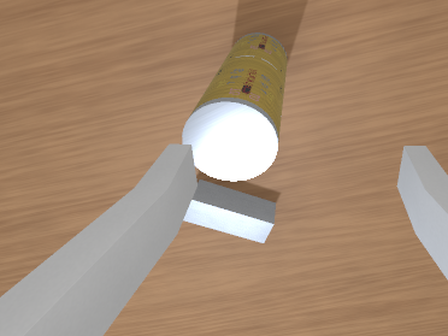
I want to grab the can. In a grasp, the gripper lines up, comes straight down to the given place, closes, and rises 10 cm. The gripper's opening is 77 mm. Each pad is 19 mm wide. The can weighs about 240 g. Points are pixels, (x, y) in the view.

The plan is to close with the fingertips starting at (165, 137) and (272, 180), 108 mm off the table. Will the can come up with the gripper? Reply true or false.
false
